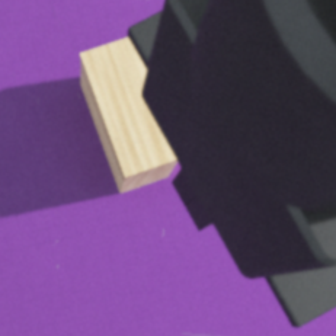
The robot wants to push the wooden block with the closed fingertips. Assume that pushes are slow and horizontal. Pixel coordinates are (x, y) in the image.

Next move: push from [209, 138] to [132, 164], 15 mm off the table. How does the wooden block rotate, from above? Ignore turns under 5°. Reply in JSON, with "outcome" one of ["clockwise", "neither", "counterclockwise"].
{"outcome": "clockwise"}
